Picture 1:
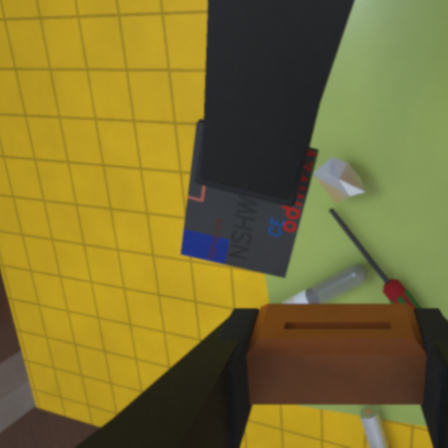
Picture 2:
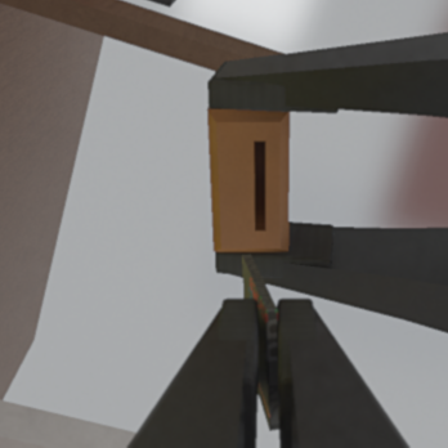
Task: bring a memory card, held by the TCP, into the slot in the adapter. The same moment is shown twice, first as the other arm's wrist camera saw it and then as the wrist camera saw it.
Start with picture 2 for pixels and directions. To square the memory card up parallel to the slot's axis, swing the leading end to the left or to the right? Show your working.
Leading end at (247, 303)
30 mm back along its center line: (271, 365)
If it were straight, that would be at (243, 402)
The difference has a component of 26.6 px to the right
At about 5.27 px/mm, that's 26.6 / 5.27 = 5.0 mm
Its tail end leans asin(5.0 / 30) = 10° that way, so its leading end points to the left
Final answer: right
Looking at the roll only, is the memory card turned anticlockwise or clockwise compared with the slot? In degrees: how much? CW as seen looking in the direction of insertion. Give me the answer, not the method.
0°
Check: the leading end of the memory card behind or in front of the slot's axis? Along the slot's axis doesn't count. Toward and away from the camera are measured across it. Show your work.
Picture 2: leading end at (247, 303), slot at (260, 187)
Picture 1: leading end at (234, 264), slot at (337, 325)
Let g be the gap along the axis, d the offset away from picture 2's camera, and s the offset to the right in picture 2
s ≈ -2.0 mm
In picture 2 it looks 27.6 mm out along the axis: 0.45 g + 0.89 d + 0.01 s = 27.6
In picture 1 it looks 13.5 mm out along the axis: 0.84 g + 0.02 d - 0.54 s = 13.5
Solving: g = 14.2 mm, d = 23.8 mm
Final answer: behind
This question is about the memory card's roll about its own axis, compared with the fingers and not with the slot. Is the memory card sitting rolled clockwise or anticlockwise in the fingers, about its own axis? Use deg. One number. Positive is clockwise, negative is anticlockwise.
-1
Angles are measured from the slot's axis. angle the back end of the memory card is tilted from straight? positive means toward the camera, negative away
+16°
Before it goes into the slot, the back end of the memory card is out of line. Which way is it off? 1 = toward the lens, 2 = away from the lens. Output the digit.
1
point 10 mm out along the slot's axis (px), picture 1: (337, 287)
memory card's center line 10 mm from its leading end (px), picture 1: (241, 228)
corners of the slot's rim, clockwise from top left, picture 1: (284, 322), (390, 322), (391, 329), (283, 329)
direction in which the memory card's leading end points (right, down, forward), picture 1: [-0.26, 0.85, 0.47]
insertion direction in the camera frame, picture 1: [0.00, 0.95, 0.31]
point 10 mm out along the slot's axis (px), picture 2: (259, 206)
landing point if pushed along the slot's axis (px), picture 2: (249, 268)
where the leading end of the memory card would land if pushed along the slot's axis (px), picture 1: (238, 318)
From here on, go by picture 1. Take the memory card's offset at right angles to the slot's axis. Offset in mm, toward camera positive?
-5.8 mm
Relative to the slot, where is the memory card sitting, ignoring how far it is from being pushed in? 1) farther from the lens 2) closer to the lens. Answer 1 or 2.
1
